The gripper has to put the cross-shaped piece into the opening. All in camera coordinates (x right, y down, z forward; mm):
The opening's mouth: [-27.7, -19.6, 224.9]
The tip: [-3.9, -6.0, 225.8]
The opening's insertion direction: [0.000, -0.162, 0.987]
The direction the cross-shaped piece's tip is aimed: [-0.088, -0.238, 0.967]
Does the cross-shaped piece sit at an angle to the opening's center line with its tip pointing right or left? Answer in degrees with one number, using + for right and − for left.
-5
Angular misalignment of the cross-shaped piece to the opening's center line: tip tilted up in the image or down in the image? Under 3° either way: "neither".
Up
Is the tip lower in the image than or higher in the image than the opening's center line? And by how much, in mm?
14 mm lower
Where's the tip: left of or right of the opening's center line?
Right
